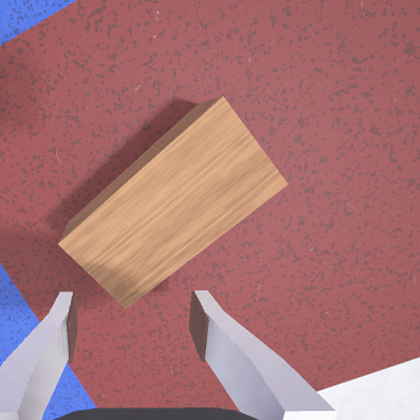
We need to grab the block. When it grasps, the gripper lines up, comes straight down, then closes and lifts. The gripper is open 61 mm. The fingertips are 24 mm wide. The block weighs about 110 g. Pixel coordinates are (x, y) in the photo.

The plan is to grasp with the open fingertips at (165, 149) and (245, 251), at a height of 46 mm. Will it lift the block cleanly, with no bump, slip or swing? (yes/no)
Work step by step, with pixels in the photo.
Way in: clear.
Between the pads: nothing. They close 10 mm short of it.
Answer: no
